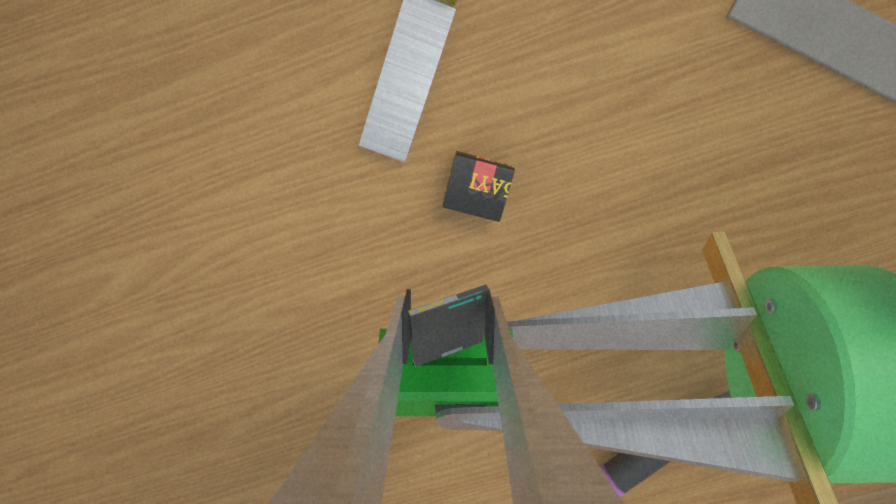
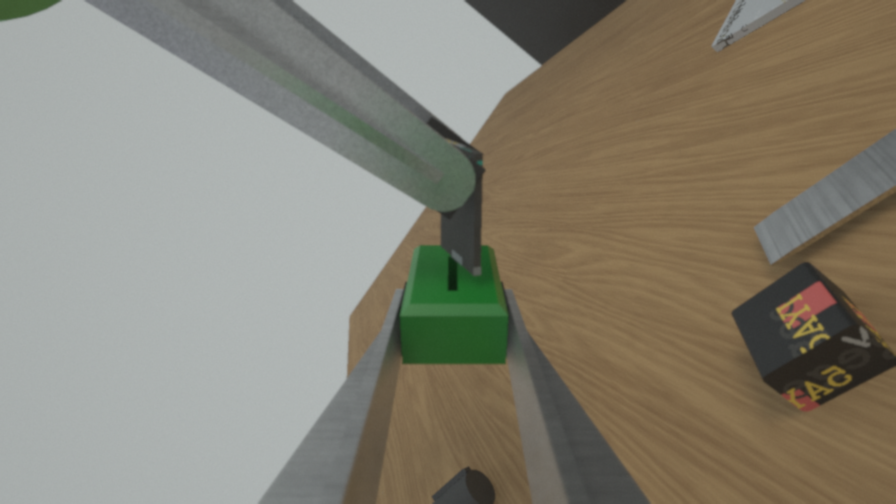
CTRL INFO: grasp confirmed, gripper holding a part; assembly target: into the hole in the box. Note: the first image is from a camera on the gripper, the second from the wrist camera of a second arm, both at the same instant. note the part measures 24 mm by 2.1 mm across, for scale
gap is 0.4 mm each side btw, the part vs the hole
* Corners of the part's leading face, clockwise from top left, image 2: [440, 247], [447, 246], [480, 275], [473, 276]

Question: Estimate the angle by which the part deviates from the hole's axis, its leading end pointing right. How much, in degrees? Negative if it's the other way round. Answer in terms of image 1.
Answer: 0

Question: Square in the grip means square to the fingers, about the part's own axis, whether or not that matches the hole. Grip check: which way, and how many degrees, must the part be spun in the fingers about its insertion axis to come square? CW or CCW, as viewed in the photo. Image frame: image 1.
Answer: CW 22°
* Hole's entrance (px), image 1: [449, 361]

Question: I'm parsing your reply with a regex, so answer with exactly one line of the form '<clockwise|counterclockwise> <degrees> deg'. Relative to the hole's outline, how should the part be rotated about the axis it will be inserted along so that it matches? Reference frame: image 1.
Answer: clockwise 22 deg

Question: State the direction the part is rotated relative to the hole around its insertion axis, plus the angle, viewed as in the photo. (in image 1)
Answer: counterclockwise, 22°
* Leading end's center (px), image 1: [448, 351]
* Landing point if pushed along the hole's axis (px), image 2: [459, 271]
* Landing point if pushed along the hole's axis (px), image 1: [448, 356]

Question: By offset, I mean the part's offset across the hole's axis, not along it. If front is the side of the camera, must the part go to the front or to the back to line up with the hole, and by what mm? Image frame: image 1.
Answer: To the front, 1.8 mm.
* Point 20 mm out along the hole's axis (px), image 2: [452, 203]
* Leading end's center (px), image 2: [459, 260]
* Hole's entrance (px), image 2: [452, 272]
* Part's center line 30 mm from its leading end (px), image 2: [459, 153]
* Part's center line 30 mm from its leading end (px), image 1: [449, 303]
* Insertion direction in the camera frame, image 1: [-0.01, 0.61, 0.79]
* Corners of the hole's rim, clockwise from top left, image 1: [412, 357], [486, 357], [487, 365], [412, 365]
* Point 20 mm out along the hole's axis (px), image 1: [450, 332]
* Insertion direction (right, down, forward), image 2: [0.00, 0.93, 0.36]
